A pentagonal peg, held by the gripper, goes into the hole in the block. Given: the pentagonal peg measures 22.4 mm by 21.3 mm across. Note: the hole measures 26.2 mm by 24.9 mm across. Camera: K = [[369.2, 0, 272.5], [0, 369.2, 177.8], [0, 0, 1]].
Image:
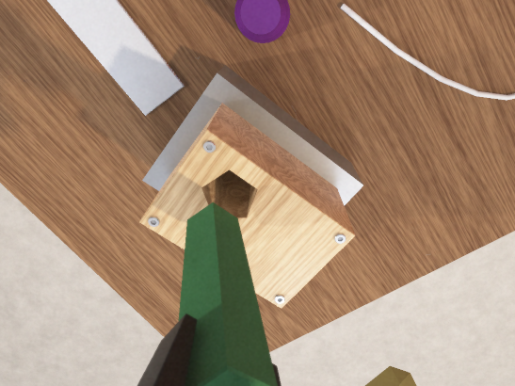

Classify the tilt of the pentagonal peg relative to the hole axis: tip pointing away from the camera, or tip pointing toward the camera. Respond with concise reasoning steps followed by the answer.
Tip at (212, 225)
50 mm back along its center line: (217, 290)
If it were straight, that would be at (190, 304)
The difference has a component of 17.7 px toward the camera
At about 2.42 px/mm, that's 17.7 / 2.42 = 7.3 mm
Its back end leans asin(7.3 / 50) = 8° that way, so its tip points away from the camera
So: Away

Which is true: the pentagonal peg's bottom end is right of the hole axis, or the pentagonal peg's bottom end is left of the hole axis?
Left

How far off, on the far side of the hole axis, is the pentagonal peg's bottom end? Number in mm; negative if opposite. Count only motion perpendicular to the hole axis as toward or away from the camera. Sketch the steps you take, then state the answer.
Tip at (212, 225), hole at (229, 196)
Gap along the axis ≈ 12.0 mm
Pushed straight in, it lands at (216, 213)
Its miss has a component of 19.0 px away from the camera
Scale that way ≈ 1.86 px/mm
Offset = 19.0 / 1.86 = 10.2 mm
So: 10.2

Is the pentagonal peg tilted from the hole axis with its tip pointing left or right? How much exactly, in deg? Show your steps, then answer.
Tip at (212, 225)
50 mm back along its center line: (217, 290)
If it were straight, that would be at (190, 304)
The difference has a component of 22.5 px right
At about 3.09 px/mm, that's 22.5 / 3.09 = 7.3 mm
Its back end leans asin(7.3 / 50) = 8° that way, so its tip points left
So: Left, 8°

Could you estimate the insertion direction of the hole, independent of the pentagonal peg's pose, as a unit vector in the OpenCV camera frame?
[0.00, -0.40, 0.92]

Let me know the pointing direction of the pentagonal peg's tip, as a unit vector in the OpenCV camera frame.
[-0.18, -0.30, 0.94]

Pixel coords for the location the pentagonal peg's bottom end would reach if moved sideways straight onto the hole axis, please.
(226, 208)
